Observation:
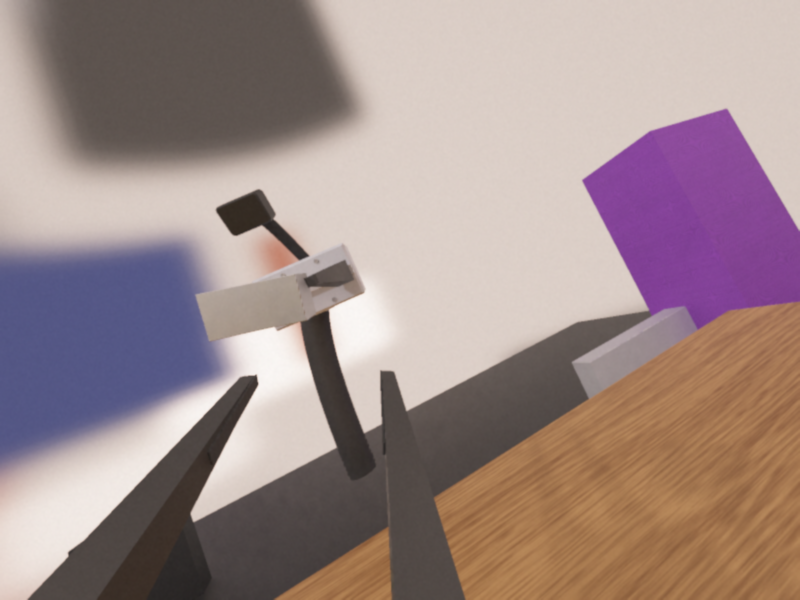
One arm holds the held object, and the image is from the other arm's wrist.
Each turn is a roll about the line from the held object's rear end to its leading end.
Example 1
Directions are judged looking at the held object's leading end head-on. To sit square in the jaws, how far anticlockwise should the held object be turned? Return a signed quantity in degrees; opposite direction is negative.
+12
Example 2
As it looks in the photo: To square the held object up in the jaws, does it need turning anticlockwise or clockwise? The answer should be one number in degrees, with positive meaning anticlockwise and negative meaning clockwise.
+12
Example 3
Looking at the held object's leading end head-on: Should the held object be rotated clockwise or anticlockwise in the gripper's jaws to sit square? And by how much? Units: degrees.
anticlockwise, 12 degrees
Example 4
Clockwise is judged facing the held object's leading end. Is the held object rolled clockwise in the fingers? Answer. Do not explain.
yes
